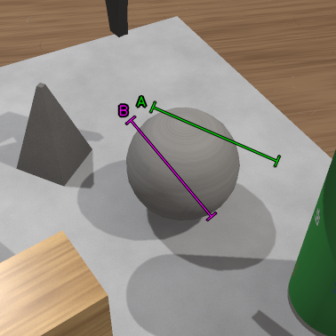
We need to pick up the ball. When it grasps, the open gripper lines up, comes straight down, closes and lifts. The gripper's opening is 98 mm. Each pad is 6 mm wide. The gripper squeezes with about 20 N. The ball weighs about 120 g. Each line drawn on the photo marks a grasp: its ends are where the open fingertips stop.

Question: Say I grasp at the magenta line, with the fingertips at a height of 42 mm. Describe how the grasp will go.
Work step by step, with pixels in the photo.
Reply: Open fingertips: [130, 120] and [211, 216]
Way in: clear.
The fingers overlap it by 30 mm from their tips.
Width at the pads: 69 mm
Once gripped, the pads press on it about 15° from head-on.
Weight: about 120 g
Center of mass: [182, 164], 12 mm horizontally from the middle of where it's gripped
The pads can hold that.
Answer: It's held firmly, and lifts cleanly.
